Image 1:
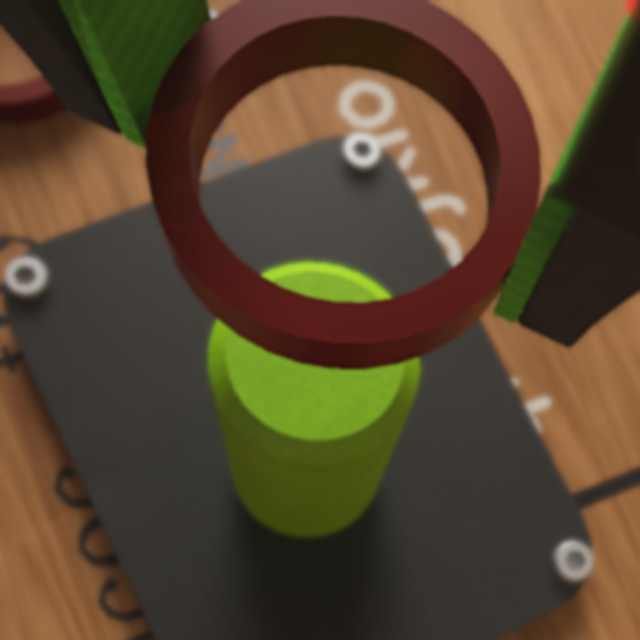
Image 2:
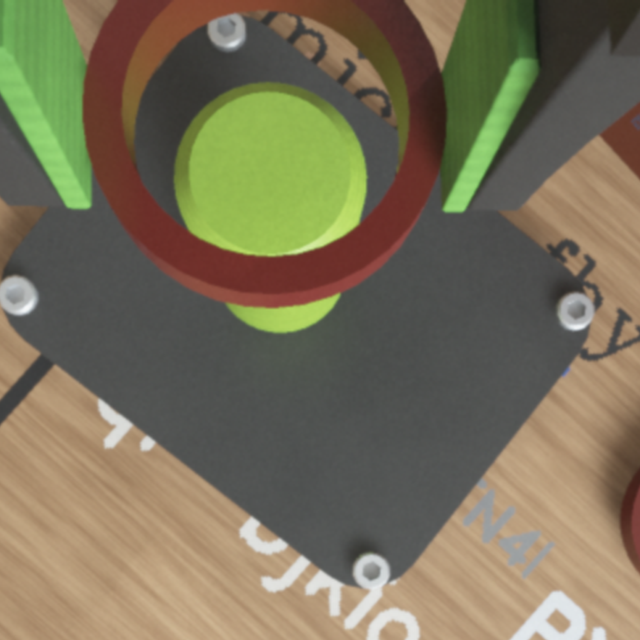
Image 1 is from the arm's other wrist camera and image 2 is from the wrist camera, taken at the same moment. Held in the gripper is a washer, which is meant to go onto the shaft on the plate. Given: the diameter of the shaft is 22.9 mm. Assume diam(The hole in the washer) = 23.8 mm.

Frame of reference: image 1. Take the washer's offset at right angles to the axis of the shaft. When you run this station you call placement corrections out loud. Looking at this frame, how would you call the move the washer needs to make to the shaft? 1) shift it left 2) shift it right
1
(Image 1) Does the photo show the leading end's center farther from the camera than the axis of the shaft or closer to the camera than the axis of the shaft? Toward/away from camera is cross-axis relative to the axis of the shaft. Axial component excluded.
farther
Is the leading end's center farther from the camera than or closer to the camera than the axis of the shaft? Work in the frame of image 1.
farther
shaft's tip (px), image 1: (316, 354)
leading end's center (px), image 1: (345, 196)
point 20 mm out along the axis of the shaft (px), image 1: (323, 268)
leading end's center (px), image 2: (267, 141)
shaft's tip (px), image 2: (270, 173)
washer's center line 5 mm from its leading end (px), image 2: (267, 118)
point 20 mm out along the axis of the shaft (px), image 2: (262, 101)
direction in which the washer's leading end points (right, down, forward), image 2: [-0.07, 0.01, 1.00]
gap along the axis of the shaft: 23.5 mm
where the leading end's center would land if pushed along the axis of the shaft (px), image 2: (275, 216)
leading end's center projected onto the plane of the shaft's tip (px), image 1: (332, 312)
